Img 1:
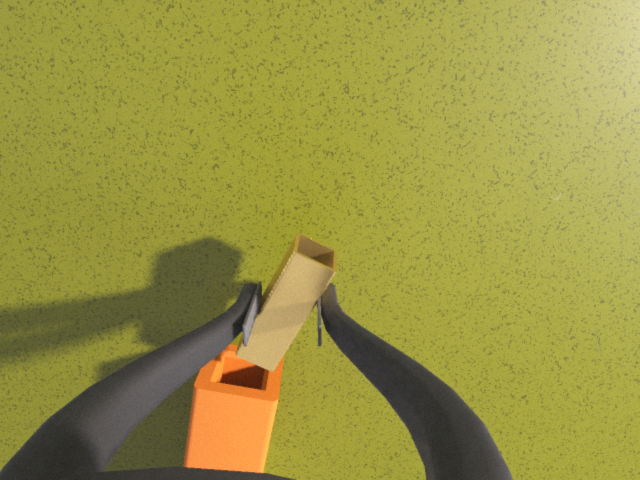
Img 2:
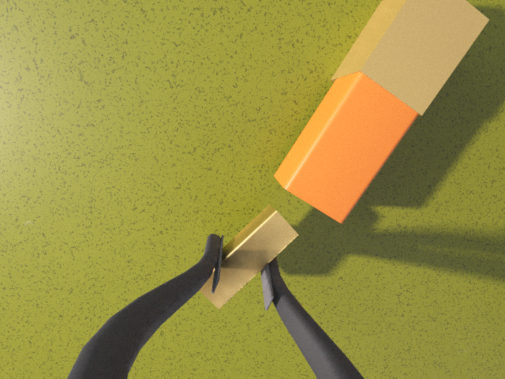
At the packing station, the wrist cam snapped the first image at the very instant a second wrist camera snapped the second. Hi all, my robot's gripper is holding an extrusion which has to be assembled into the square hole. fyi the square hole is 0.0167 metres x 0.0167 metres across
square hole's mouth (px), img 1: [242, 369]
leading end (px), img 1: [258, 349]
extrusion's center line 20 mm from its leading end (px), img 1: [281, 309]
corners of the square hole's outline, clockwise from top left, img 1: [225, 352], [266, 360], [261, 386], [216, 379]
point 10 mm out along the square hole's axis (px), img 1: [246, 346]
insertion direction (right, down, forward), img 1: [-0.20, 0.93, 0.32]
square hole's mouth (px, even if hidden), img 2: [305, 198]
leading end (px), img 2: [283, 219]
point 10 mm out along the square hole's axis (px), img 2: [293, 216]
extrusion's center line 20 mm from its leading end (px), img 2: [250, 250]
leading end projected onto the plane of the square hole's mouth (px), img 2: [299, 195]
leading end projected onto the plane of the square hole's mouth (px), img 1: [252, 378]

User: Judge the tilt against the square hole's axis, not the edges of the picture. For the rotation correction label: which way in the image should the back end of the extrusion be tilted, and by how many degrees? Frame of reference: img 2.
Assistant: Right, 13°

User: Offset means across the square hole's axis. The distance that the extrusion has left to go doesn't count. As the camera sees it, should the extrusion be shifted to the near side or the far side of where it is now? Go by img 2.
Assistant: the far side

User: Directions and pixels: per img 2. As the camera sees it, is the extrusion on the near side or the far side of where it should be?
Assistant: the near side

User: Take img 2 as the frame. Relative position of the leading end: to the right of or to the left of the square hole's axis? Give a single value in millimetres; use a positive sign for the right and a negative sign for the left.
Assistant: -3

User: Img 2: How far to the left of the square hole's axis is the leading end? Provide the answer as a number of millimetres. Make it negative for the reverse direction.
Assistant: 3

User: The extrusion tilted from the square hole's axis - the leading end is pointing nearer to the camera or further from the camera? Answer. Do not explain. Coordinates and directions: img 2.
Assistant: further

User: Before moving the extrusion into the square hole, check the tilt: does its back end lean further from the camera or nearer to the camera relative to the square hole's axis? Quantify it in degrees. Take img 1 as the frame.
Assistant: 8° nearer

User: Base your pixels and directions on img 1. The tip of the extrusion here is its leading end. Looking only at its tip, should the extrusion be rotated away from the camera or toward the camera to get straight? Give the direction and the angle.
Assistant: Toward the camera, 8°

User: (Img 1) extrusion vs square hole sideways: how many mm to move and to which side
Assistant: 4 mm, left
